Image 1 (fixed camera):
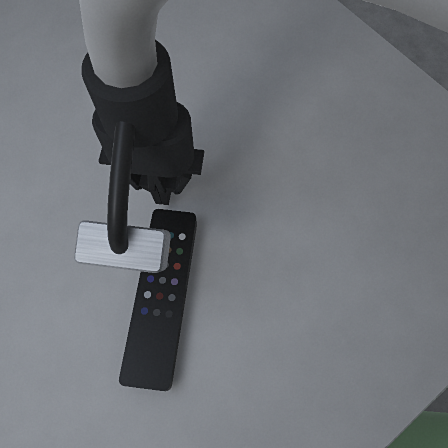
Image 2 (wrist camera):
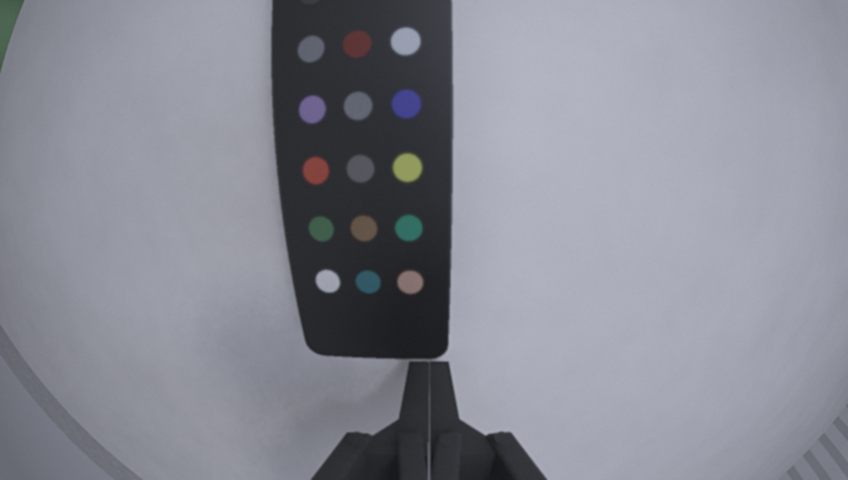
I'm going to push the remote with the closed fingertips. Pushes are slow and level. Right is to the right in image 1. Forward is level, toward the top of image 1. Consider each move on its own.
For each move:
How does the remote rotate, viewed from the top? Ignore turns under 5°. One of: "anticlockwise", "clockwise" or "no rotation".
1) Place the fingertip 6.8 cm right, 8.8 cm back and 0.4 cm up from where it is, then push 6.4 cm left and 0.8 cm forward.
anticlockwise
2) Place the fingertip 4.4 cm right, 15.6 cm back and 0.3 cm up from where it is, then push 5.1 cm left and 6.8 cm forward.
no rotation
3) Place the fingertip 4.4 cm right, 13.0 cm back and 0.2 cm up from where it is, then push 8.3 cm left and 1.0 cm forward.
clockwise
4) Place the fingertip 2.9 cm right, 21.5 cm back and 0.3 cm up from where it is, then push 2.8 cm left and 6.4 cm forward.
clockwise
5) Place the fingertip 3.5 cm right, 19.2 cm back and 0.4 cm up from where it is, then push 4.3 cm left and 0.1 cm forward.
clockwise
